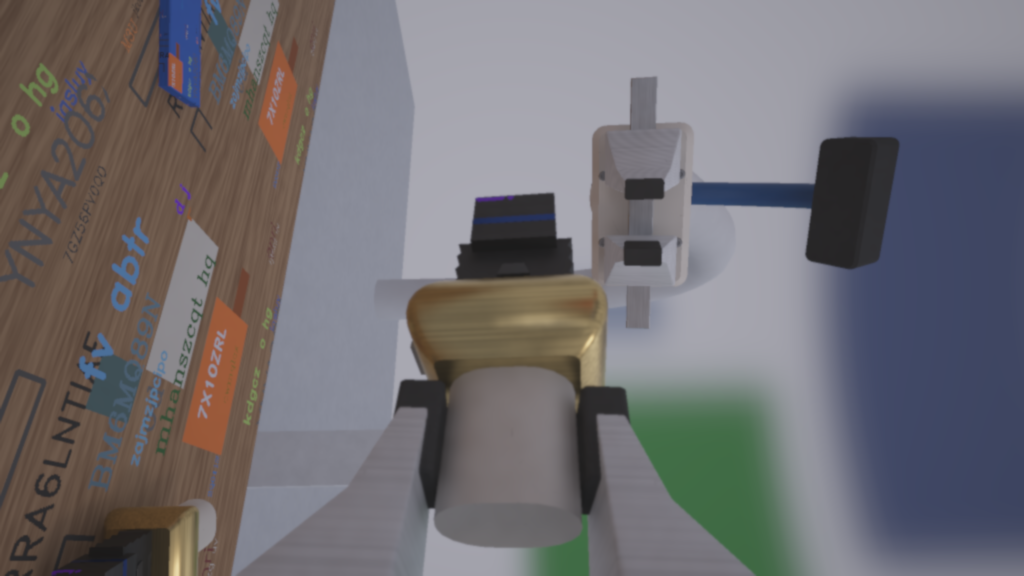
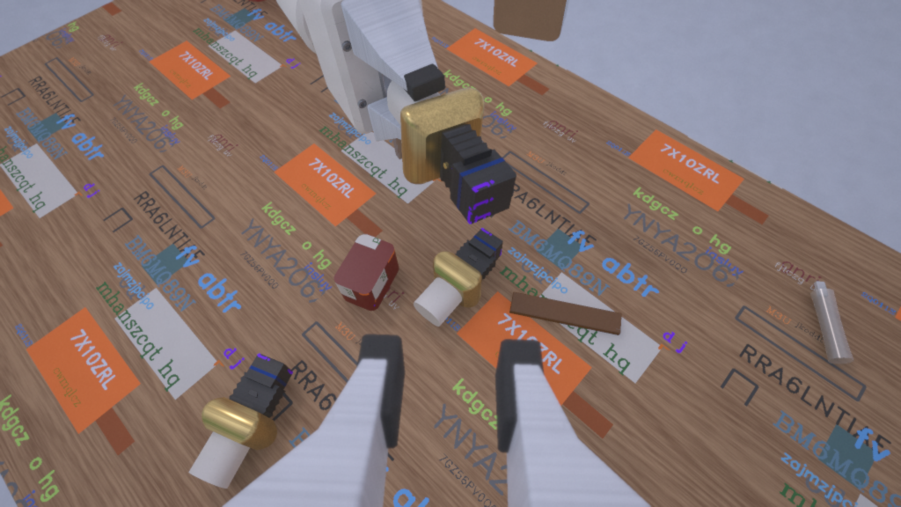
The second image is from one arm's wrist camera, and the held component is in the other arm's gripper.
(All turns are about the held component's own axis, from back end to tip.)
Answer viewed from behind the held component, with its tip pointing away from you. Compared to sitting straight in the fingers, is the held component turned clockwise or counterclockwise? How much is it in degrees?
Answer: 7° counterclockwise
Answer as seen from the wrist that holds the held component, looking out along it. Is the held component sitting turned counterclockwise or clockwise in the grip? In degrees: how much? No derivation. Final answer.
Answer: 7° counterclockwise
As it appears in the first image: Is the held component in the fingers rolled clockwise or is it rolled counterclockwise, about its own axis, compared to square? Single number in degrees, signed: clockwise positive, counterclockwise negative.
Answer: -7
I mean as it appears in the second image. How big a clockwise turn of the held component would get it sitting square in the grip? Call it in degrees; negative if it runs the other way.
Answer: -7
